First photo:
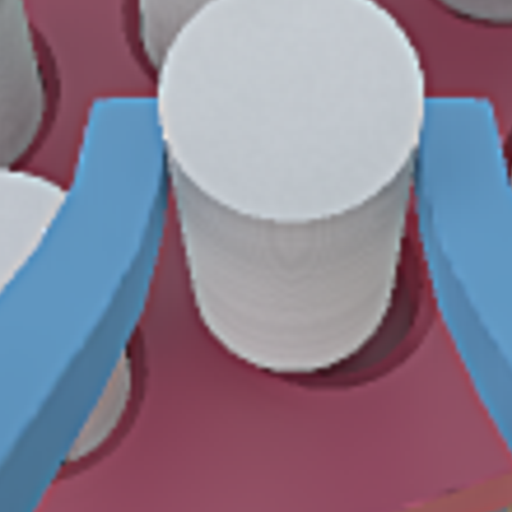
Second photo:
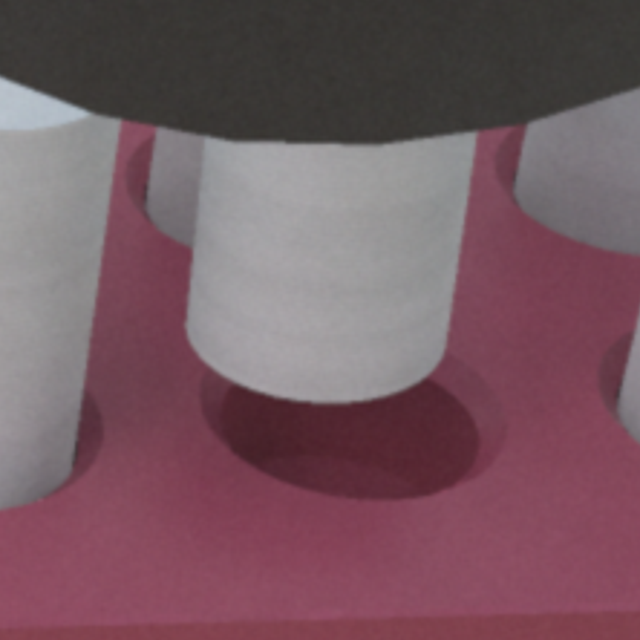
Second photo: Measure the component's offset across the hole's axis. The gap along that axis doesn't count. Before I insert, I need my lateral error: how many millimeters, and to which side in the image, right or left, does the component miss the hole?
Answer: 4.4 mm, left
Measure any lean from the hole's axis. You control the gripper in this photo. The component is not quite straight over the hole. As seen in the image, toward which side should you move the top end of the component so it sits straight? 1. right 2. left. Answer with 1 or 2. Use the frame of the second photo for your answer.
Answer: 1
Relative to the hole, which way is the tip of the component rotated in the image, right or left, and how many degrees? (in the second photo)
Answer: Right, 3 degrees
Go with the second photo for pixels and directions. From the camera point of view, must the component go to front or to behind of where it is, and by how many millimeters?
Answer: To behind, 2.3 mm
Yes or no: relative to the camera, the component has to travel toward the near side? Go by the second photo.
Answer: No
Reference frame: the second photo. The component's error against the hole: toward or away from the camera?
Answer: Toward
